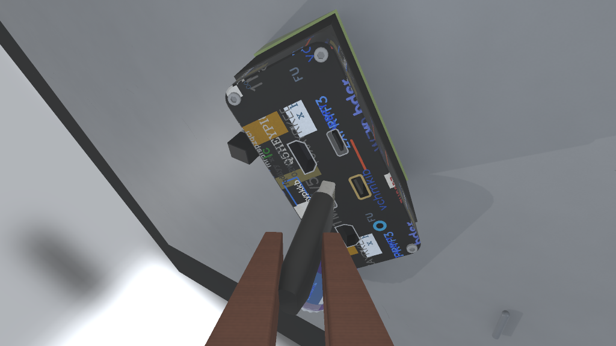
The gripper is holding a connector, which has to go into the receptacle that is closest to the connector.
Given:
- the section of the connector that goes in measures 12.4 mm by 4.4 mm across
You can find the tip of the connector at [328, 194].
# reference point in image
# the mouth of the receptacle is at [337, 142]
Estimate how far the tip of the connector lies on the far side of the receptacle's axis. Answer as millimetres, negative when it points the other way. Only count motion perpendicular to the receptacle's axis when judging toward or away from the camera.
-4.0
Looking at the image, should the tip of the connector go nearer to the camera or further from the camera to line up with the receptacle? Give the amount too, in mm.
4.0 mm further
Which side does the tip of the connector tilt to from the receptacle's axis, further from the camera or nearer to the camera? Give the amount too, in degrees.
8.8 degrees nearer
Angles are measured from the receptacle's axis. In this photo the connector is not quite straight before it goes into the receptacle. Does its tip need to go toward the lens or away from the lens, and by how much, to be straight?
Away from the lens, 8.8°
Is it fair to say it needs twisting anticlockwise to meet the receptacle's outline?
Yes
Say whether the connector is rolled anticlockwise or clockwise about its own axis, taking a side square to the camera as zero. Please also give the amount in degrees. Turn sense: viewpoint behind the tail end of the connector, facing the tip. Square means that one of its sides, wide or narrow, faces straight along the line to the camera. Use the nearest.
13.6 degrees anticlockwise
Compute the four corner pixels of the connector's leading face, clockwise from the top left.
[322, 179], [335, 182], [334, 209], [322, 206]
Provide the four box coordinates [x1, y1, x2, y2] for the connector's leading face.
[322, 179, 335, 209]
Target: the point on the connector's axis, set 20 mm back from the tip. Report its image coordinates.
[311, 240]
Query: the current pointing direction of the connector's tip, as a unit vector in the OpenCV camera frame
[0.30, -0.62, 0.73]
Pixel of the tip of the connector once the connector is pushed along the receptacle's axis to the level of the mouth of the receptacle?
[334, 134]
